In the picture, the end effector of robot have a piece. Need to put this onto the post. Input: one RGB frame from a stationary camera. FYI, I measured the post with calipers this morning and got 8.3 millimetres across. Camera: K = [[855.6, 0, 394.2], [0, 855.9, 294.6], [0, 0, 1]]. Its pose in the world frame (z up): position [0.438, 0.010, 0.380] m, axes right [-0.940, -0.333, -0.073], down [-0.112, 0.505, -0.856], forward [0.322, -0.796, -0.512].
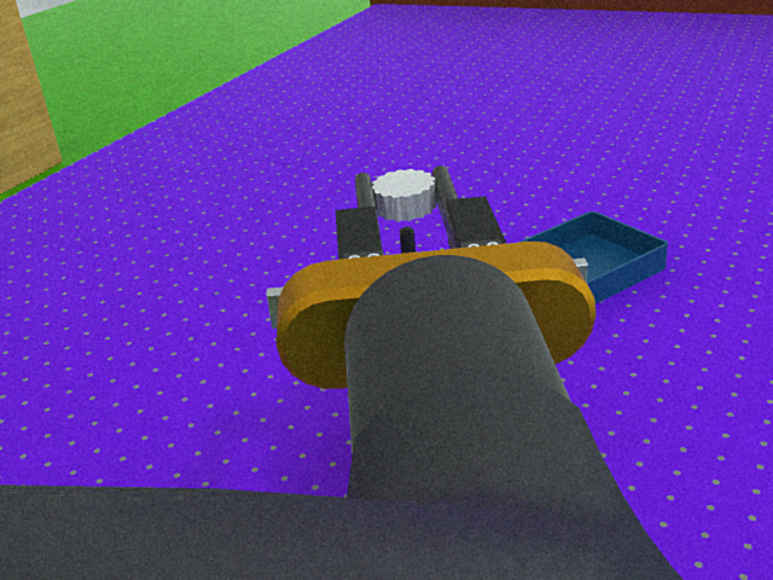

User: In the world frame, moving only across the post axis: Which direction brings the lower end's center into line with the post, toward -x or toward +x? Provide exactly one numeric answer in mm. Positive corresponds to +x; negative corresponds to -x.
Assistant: 3.2
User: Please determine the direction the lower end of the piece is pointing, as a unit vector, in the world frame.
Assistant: [-0.02, -0.04, -1.00]
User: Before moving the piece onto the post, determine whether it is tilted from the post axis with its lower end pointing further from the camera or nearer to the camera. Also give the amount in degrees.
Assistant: further, 2 deg
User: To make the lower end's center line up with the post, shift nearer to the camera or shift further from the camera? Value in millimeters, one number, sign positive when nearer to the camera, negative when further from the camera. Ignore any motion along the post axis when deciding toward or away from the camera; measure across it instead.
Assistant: -8.1
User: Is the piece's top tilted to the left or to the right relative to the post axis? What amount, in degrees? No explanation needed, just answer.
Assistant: left, 2 deg
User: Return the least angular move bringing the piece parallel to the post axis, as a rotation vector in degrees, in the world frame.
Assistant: [2, -1, 0]
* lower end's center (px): (405, 206)
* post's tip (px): (406, 228)
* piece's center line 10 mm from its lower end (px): (403, 189)
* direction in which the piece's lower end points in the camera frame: [0.11, 0.84, 0.53]
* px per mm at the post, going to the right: 1.8
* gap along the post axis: 16.9 mm
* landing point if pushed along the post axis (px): (407, 235)
